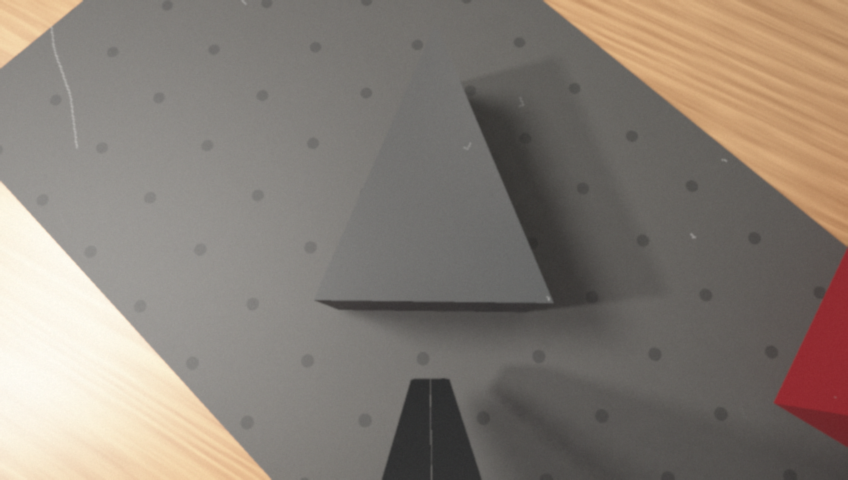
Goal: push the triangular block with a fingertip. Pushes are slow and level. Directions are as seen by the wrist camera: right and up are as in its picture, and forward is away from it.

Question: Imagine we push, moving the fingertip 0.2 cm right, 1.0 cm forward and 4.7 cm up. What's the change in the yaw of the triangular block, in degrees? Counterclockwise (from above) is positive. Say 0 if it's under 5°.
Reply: 0

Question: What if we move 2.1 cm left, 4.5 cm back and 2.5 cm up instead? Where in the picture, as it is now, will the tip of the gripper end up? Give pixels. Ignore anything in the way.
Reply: (337, 334)
